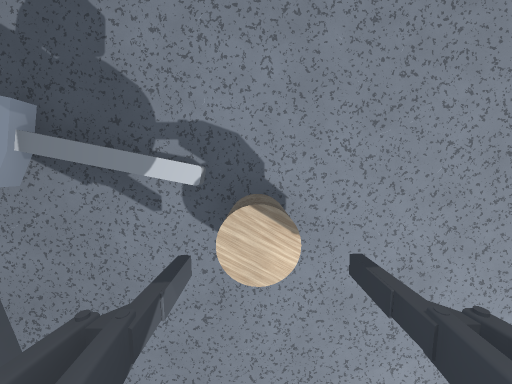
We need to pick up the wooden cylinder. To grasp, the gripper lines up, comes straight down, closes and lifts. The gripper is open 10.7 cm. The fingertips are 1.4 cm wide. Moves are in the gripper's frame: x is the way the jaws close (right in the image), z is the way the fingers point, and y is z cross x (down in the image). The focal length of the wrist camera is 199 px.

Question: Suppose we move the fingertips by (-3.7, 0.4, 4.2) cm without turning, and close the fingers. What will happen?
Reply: A finger hits the wooden cylinder on the way in.
